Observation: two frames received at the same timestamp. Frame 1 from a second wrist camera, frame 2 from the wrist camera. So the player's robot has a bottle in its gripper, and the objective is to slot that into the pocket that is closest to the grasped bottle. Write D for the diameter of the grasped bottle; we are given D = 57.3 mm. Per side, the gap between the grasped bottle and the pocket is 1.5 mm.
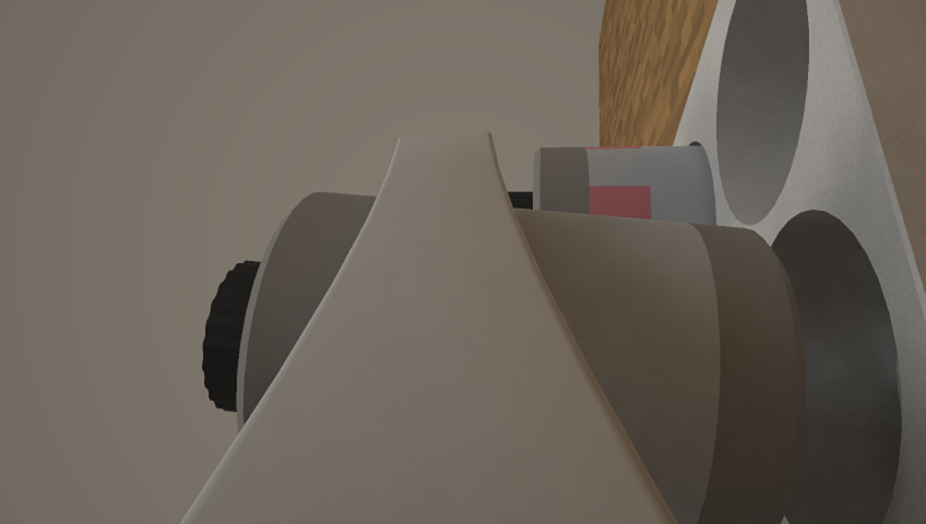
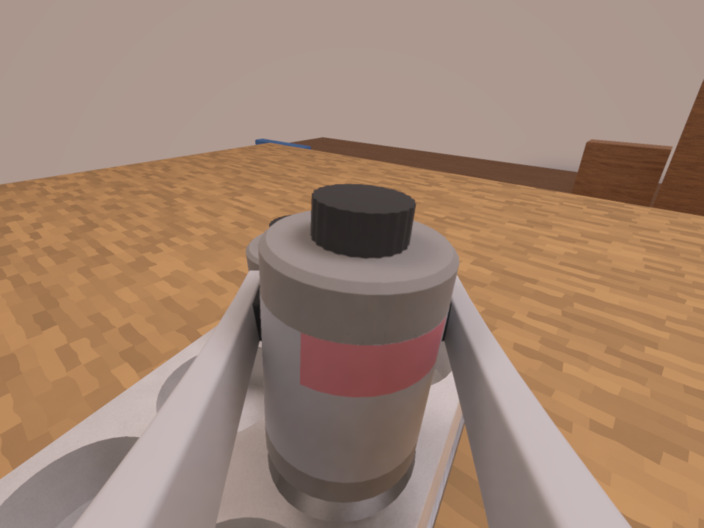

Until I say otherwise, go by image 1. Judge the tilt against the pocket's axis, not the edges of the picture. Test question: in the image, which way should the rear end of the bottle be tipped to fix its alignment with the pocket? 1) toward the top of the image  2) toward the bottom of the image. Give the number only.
2

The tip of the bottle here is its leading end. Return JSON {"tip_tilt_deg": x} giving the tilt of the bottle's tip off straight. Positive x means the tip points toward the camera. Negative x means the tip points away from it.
{"tip_tilt_deg": -2.3}

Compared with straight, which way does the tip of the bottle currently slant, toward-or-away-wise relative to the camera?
Away from the camera

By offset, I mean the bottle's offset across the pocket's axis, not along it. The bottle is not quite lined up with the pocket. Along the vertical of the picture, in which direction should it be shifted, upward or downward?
Upward

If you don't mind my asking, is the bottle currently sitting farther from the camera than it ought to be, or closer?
closer

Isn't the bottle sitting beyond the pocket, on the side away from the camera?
No
